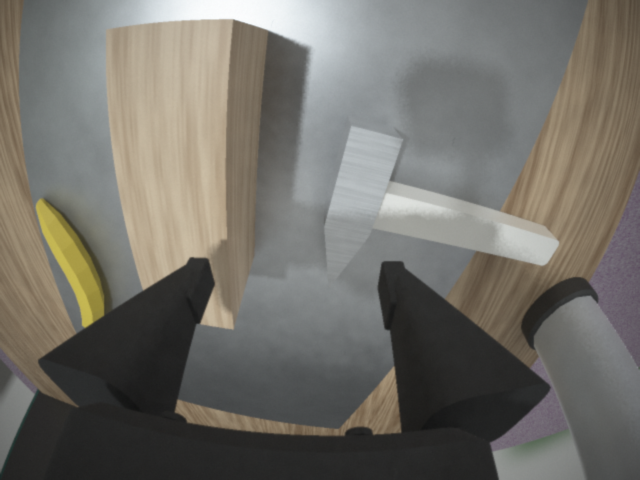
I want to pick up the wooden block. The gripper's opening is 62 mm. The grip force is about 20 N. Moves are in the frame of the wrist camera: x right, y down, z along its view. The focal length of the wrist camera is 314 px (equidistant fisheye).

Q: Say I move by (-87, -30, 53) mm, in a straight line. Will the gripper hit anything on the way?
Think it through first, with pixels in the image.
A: Path of the gripper's tip: (293, 274) to (155, 210)
Height above the table: 86 mm to 27 mm
After 34 mm, a finger hits the wooden block at (163, 234).
Answer: Yes

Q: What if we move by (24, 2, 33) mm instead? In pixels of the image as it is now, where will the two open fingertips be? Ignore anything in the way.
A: (285, 270) and (415, 271)

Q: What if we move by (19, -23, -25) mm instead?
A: (245, 200) and (454, 205)

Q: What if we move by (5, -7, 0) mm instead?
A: (225, 252) and (393, 254)

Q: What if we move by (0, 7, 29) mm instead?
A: (233, 279) and (367, 282)

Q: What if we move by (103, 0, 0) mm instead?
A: (478, 270) and (581, 266)

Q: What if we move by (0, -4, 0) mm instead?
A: (213, 260) and (380, 264)

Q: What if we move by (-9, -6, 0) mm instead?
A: (190, 254) and (353, 258)
